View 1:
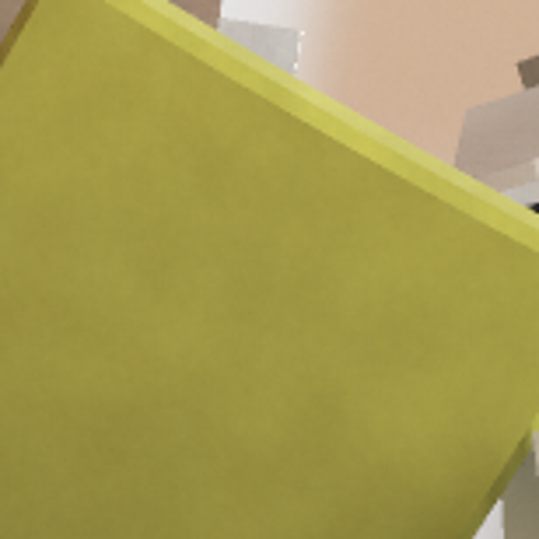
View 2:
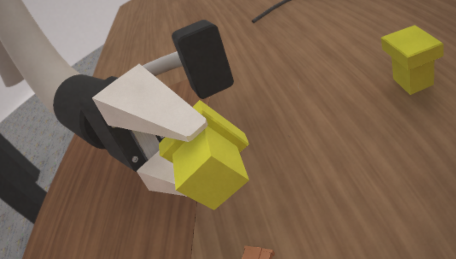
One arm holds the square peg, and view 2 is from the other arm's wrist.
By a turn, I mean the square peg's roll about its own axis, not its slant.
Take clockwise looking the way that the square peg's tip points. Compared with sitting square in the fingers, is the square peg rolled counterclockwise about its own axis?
No
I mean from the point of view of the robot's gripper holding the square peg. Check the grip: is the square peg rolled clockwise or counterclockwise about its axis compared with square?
Clockwise
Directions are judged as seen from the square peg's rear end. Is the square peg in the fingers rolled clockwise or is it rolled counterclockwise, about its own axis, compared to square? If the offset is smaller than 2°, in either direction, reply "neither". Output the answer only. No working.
Clockwise
